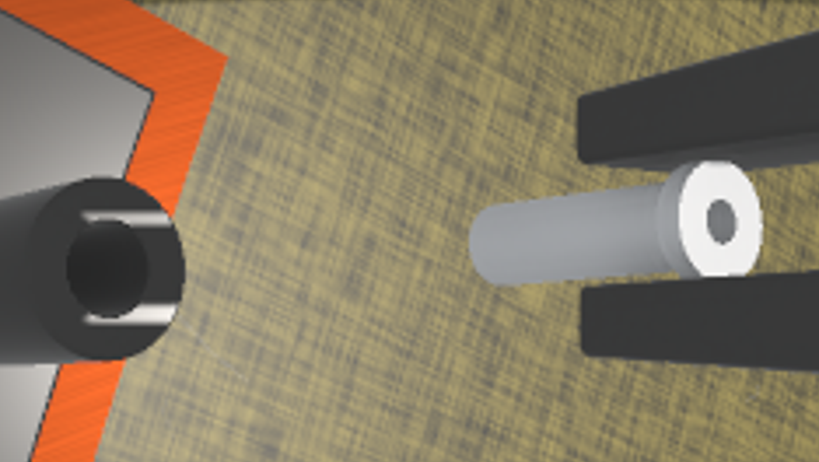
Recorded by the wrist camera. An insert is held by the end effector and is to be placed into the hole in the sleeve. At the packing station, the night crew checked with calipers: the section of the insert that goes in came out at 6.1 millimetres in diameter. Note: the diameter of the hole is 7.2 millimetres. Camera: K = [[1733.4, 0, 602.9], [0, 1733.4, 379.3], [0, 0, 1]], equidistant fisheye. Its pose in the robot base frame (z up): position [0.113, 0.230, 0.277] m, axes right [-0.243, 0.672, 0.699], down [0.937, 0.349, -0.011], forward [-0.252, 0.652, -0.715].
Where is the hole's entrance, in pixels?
(108, 268)
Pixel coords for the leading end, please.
(500, 245)
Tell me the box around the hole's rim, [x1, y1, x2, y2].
[67, 221, 149, 315]
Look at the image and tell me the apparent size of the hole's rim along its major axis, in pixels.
95 px
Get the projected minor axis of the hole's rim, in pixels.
82 px
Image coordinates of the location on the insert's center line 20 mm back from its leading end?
(696, 224)
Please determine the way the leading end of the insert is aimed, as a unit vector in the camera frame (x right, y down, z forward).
[-0.70, 0.01, 0.71]
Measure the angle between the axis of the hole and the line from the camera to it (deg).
28.3 degrees
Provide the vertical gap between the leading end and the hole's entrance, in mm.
19 mm
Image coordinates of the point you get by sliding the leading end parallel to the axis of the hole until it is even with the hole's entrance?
(349, 261)
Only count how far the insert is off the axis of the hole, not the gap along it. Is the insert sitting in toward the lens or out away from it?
out
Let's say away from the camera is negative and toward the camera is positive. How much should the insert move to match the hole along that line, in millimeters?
+23 mm
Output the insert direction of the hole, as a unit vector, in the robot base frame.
[0.00, 0.00, -1.00]
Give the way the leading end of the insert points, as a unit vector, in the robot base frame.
[0.00, 0.00, -1.00]
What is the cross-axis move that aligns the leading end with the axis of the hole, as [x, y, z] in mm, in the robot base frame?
[9.3, -20.8, 0.0]
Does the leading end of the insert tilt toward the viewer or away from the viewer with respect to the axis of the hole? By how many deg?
0.0 degrees
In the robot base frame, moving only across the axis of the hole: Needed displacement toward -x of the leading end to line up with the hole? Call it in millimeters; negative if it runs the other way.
-9
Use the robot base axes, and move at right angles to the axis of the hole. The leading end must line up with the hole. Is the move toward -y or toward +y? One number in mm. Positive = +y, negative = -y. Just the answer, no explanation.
-21
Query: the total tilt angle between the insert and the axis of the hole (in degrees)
0.2 degrees
